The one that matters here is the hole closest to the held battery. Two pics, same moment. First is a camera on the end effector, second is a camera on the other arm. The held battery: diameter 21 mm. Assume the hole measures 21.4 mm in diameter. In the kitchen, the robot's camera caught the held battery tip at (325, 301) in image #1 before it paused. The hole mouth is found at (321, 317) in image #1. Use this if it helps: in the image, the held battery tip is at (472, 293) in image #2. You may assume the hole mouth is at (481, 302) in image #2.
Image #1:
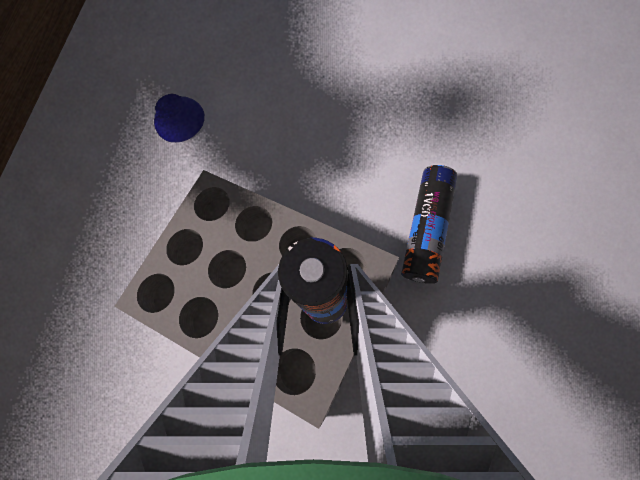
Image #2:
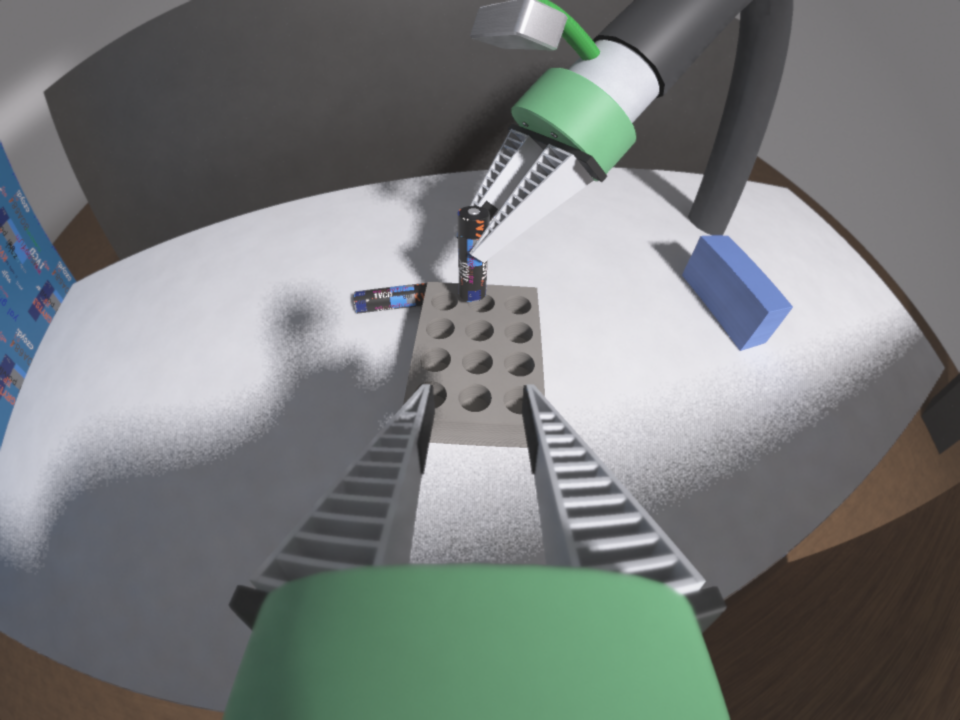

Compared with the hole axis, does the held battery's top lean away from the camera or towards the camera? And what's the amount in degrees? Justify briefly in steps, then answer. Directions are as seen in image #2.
If it were straight, the held battery would be seen about 47° from end-on
It's seen about 49° from end-on
Its top leans 49 - 47 = 2° away from the camera, so its tip points towards the camera
=> 2° away
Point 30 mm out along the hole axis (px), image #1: (313, 309)
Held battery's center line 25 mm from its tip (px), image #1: (322, 293)
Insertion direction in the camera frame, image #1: [0.11, 0.31, 0.94]
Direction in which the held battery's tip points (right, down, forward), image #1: [0.07, 0.30, 0.95]
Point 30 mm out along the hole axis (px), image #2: (482, 273)
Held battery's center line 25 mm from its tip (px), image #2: (472, 267)
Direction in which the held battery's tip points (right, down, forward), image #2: [-0.02, 0.63, 0.78]
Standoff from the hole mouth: 9.7 mm
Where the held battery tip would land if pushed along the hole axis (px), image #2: (472, 302)
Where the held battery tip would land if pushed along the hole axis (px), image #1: (327, 304)
